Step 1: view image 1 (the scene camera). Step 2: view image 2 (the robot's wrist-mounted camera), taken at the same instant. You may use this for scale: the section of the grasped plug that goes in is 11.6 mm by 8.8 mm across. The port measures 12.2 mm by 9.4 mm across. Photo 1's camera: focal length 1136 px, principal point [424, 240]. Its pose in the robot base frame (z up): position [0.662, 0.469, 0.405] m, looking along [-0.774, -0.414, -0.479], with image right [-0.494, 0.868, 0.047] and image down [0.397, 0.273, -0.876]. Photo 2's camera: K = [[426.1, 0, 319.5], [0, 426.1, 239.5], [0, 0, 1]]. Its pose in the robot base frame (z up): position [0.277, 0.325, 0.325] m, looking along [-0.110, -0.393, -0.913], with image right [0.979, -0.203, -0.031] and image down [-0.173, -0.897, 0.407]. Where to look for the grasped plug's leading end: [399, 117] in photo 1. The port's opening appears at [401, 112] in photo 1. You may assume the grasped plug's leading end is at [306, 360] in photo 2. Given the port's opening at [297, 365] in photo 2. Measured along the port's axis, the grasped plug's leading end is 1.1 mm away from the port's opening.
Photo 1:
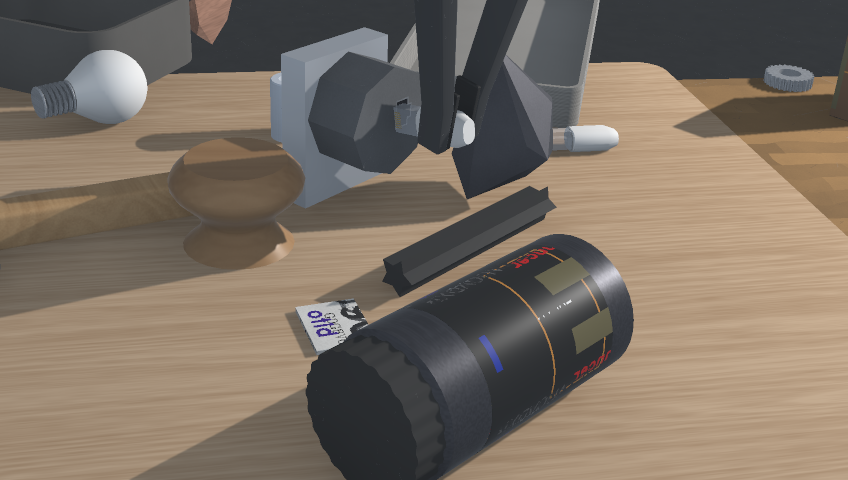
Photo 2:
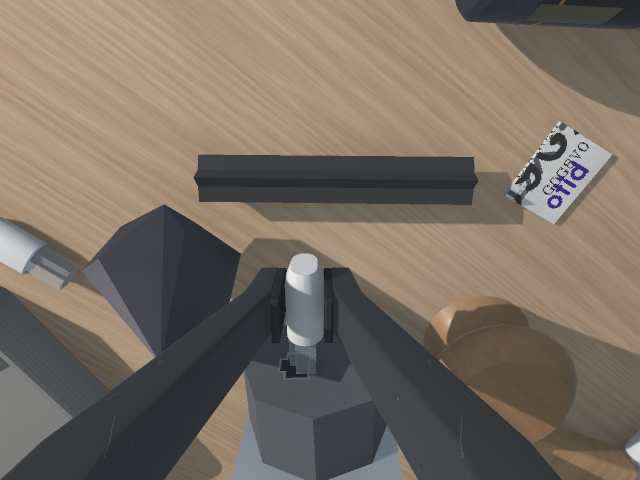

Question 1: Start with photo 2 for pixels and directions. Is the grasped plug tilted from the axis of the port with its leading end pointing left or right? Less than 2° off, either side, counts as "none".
none

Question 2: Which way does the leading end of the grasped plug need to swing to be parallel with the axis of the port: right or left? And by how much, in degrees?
1° right

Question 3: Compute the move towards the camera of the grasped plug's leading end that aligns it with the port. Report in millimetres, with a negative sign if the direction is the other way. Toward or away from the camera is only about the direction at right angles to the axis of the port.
0.7

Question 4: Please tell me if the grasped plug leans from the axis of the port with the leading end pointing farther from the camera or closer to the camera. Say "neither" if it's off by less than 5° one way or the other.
farther

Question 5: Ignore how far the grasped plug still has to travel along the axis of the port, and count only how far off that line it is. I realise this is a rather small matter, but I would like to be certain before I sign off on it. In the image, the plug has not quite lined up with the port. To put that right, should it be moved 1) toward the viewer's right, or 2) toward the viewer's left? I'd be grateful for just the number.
2

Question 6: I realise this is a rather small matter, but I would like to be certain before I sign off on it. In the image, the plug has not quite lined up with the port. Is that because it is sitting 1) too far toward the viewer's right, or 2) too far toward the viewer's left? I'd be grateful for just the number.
1
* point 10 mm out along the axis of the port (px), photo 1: [418, 119]
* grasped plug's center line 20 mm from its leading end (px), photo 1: [432, 124]
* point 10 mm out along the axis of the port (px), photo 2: [296, 341]
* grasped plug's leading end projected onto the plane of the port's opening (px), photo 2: [306, 363]
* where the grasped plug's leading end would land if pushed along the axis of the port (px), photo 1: [397, 116]

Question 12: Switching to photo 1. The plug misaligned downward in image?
Yes

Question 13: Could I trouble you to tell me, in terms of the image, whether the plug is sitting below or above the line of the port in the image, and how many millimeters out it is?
Below, 2.3 mm

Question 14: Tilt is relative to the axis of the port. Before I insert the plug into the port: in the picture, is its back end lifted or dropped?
Lifted
